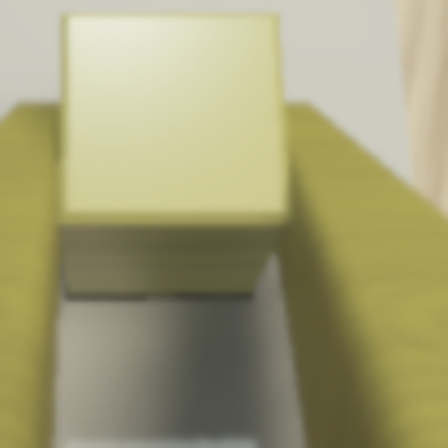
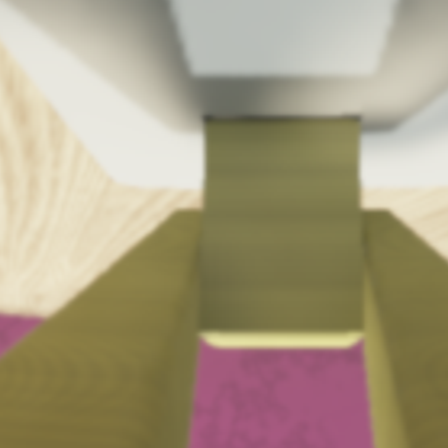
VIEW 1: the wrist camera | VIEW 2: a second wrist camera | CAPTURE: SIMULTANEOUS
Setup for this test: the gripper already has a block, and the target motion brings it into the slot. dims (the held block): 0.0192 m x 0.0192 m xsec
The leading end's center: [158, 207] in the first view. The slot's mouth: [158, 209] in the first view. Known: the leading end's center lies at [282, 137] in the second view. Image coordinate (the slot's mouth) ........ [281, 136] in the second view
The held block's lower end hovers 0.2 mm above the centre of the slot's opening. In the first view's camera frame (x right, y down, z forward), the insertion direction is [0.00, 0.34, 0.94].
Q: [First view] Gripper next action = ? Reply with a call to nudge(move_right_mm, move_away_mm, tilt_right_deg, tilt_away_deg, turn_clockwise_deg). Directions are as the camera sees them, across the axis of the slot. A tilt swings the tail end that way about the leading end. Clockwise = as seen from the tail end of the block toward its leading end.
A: nudge(0.1, -0.1, 0, 0, 0)
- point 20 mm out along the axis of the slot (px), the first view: [169, 143]
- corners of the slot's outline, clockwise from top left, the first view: [66, 121], [247, 122], [255, 299], [64, 300]
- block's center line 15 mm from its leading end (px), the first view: [165, 160]
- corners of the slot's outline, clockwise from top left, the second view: [200, 114], [362, 114], [350, 153], [212, 154]
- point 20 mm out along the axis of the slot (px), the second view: [281, 284]
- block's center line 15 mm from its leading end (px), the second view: [281, 248]
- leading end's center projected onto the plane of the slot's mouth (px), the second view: [282, 136]
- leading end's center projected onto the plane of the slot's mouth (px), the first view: [158, 207]
